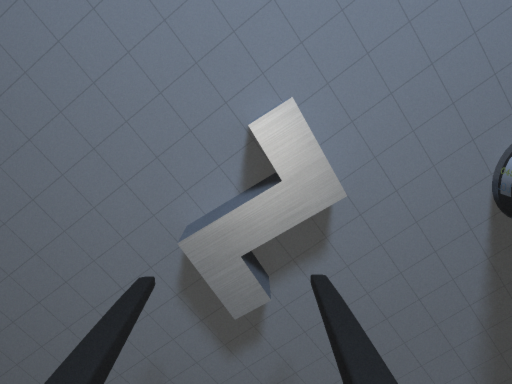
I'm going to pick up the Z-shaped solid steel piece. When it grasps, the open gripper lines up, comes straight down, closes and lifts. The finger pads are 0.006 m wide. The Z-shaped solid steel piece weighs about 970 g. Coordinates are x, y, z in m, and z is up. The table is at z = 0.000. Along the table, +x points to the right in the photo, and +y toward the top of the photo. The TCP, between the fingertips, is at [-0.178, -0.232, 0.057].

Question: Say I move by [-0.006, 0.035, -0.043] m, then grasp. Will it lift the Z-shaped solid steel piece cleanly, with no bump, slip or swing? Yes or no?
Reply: No
